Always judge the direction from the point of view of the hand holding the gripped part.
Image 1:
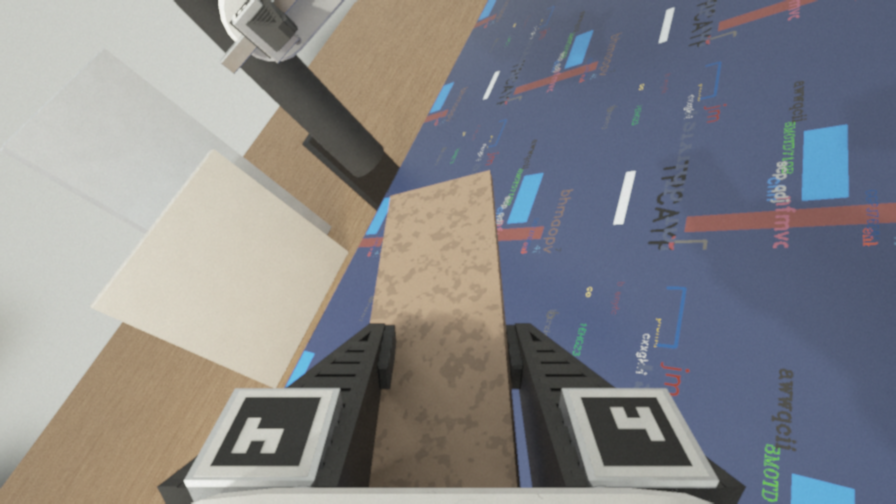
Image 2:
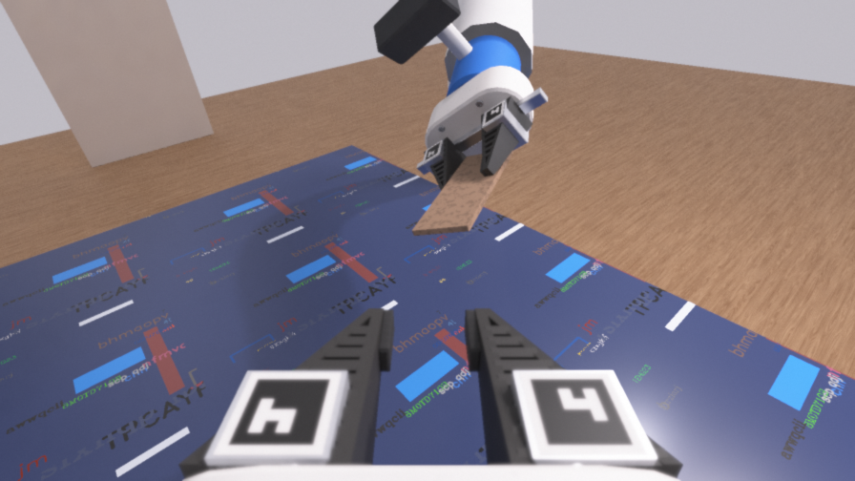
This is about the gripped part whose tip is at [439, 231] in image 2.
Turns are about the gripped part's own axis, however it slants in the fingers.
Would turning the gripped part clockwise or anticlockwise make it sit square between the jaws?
Clockwise
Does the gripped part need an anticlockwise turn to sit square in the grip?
No
